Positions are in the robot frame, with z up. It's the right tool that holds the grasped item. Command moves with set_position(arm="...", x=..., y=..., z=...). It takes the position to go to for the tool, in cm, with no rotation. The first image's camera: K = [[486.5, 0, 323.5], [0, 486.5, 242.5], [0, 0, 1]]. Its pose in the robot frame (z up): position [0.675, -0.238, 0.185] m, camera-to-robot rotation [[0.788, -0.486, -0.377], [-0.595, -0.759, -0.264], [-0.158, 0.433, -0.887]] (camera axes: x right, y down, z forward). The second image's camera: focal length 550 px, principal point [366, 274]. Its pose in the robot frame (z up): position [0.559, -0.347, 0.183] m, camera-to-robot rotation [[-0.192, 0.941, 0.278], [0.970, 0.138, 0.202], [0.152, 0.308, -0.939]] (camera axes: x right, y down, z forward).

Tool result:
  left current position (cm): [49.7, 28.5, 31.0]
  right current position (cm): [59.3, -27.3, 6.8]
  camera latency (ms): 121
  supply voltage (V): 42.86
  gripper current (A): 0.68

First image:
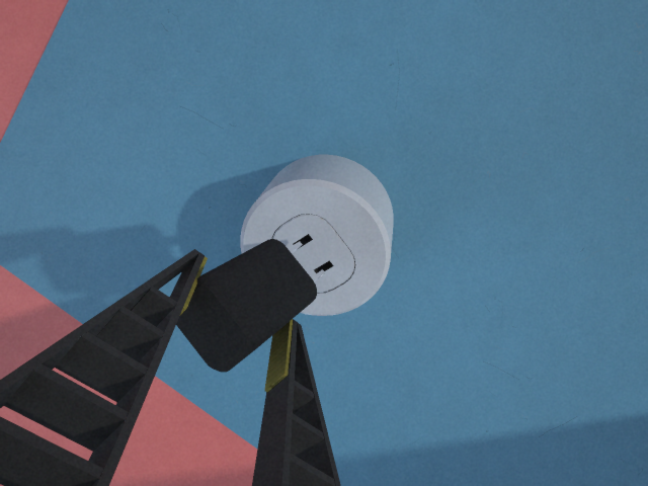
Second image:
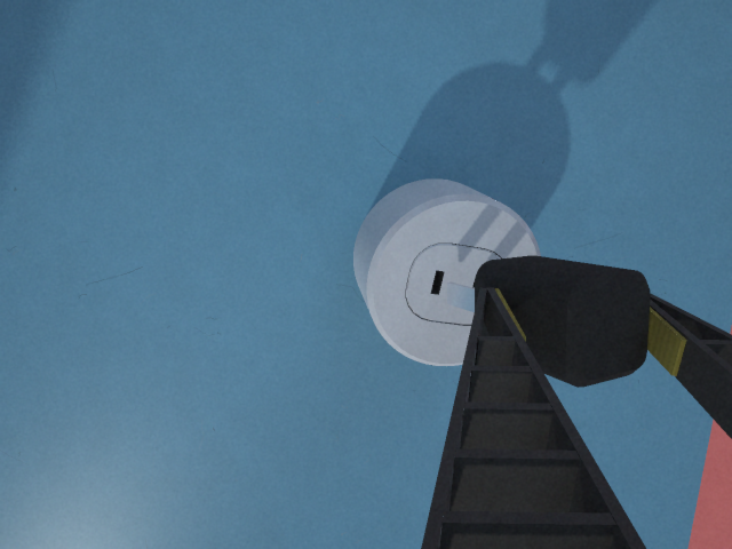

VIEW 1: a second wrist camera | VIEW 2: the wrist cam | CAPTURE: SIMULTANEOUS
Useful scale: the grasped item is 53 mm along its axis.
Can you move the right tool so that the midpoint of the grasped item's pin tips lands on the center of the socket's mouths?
set_position(arm="right", x=59.4, y=-27.4, z=6.2)
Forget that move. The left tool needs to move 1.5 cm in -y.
set_position(arm="left", x=49.7, y=27.0, z=31.0)
